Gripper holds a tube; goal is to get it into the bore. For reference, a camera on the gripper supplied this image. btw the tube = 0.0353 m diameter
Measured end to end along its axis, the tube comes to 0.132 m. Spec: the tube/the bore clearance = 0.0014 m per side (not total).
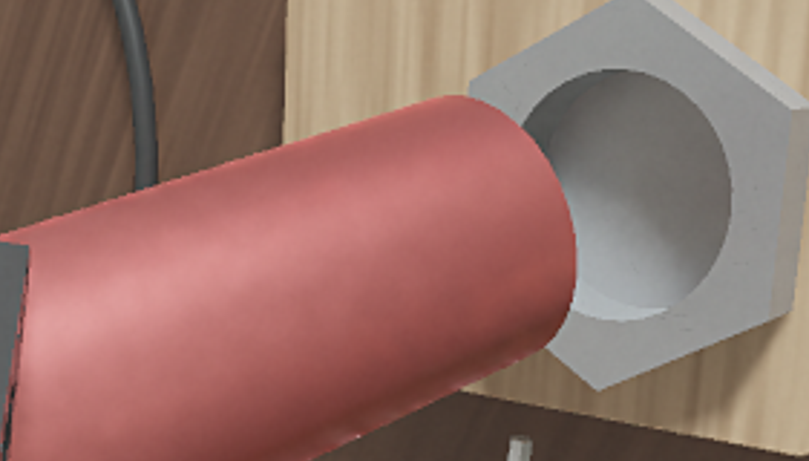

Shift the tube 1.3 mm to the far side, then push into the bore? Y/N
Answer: No. Tilt the tube's tail end 7 degrees toward the top of the picture and 18 degrees to the near side, pivoting on its tip. Then make that move, and slide it straight in.
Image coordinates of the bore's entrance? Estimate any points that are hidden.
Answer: (613, 196)
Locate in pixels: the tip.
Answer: (473, 231)
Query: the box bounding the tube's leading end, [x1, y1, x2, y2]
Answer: [380, 95, 577, 359]
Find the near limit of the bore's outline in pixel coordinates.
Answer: (729, 173)
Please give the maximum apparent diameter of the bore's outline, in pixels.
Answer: 251 px
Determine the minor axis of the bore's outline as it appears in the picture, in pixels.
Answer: 226 px
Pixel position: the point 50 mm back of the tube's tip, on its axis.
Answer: (160, 355)
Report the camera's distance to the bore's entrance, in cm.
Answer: 25.5 cm
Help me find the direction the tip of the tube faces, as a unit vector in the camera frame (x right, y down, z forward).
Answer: [0.71, -0.36, 0.60]
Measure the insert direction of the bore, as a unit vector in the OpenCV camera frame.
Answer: [0.52, -0.21, 0.83]
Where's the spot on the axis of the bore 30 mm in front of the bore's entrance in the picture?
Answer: (522, 215)
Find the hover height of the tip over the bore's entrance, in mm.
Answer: 46.1 mm
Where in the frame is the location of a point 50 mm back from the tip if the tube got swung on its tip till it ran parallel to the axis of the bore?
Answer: (237, 279)
